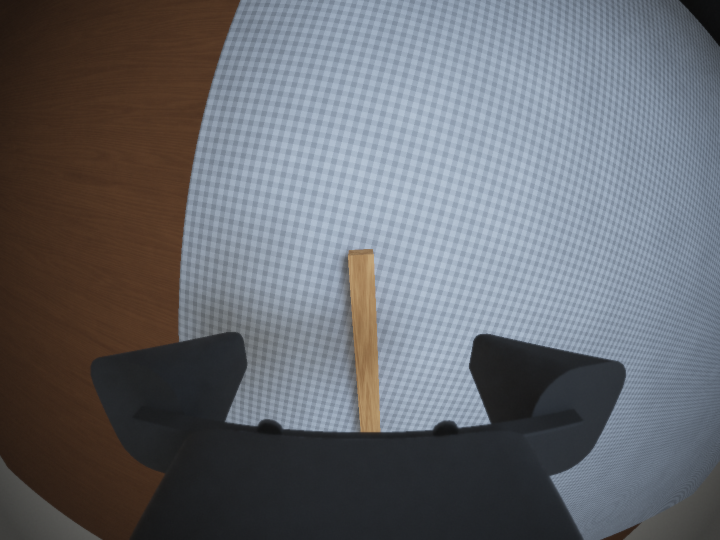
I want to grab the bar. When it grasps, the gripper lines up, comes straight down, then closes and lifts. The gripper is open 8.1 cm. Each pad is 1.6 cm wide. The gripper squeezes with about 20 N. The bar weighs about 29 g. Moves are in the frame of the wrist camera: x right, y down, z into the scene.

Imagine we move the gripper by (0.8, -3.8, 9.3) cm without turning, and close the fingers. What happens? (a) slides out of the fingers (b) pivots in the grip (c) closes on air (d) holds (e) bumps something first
c
